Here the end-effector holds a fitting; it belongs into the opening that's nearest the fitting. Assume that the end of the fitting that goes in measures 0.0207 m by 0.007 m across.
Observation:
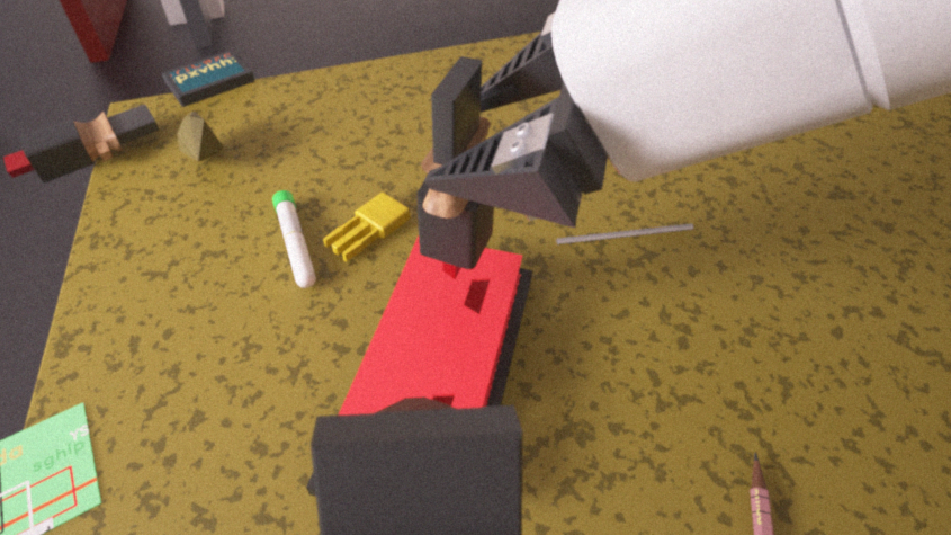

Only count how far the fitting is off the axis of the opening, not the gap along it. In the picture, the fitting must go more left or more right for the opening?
More right
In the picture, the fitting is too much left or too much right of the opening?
Too much left
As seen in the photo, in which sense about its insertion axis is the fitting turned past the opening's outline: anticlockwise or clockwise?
clockwise
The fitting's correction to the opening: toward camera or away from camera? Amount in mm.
Toward camera, 3.4 mm.
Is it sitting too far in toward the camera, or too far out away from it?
Too far out away from it
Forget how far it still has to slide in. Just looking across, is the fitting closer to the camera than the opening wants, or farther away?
farther away
